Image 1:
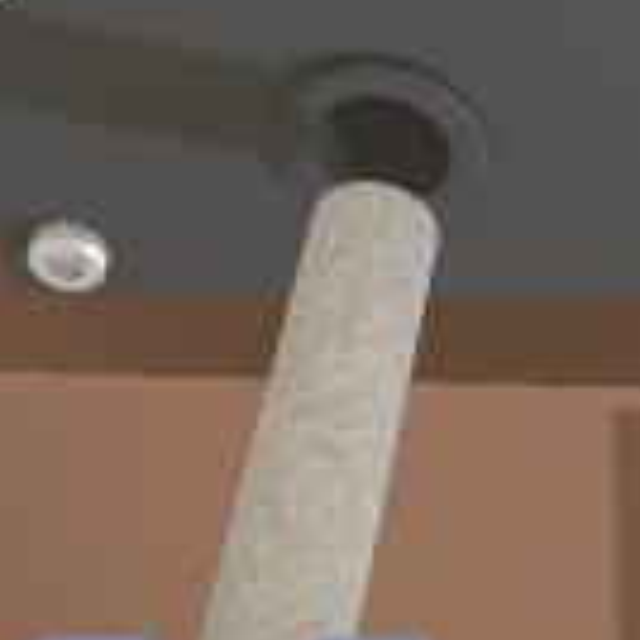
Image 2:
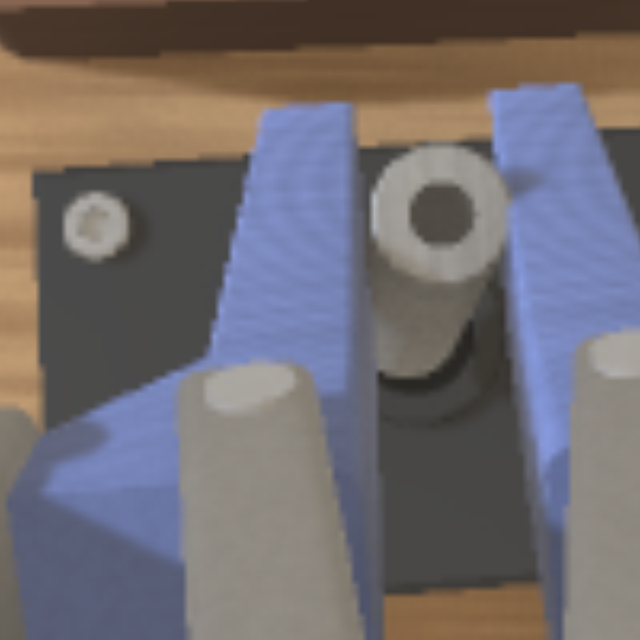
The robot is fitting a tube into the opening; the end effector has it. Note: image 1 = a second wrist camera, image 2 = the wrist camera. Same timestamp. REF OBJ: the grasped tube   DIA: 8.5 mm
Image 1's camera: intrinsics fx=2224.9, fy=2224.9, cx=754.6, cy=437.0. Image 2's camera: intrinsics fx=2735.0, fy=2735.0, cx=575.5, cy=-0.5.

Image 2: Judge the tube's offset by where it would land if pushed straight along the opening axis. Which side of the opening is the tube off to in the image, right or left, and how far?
Left, 0.6 mm
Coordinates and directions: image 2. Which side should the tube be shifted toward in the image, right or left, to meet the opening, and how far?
Right, 0.6 mm
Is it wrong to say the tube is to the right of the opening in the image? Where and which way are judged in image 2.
Yes
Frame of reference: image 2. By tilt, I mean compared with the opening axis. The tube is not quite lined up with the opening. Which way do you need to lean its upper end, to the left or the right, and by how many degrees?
To the left, 3°
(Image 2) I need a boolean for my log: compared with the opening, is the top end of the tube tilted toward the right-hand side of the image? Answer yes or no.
yes
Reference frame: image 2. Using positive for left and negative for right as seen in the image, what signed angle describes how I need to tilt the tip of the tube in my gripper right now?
-3°
